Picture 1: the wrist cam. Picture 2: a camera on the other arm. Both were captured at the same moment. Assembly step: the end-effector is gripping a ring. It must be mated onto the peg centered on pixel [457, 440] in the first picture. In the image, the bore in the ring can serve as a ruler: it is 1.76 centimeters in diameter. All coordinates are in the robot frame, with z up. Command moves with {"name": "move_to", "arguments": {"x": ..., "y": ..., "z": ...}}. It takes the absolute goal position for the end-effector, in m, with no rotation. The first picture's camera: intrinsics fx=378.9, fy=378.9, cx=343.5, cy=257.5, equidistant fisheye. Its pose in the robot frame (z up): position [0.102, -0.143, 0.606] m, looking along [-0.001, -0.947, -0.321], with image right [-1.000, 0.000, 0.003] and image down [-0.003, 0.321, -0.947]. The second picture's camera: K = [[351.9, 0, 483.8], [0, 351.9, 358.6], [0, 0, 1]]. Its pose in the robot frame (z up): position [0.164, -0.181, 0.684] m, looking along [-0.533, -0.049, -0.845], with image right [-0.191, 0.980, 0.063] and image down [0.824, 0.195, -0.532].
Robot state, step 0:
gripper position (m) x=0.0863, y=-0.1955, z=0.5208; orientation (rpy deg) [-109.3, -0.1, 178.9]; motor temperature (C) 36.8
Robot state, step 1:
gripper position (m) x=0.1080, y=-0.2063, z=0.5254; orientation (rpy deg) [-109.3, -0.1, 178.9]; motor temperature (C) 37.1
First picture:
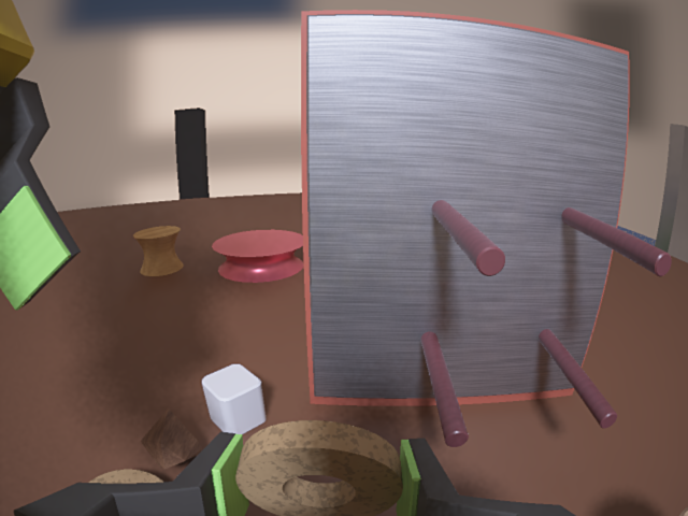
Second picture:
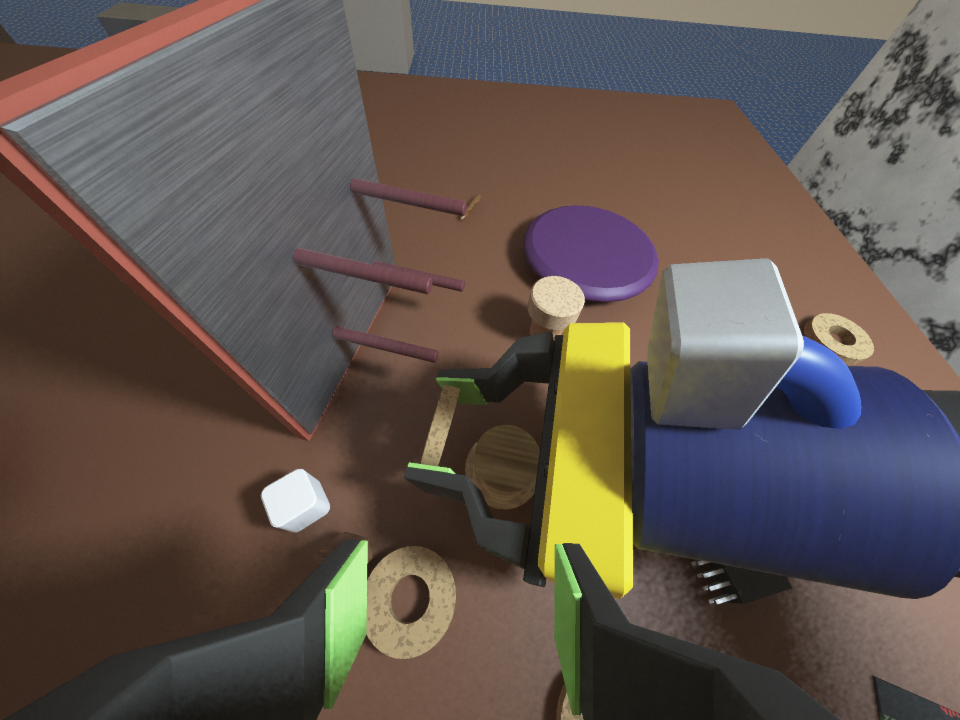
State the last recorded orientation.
[-109.3, -0.1, 178.9]
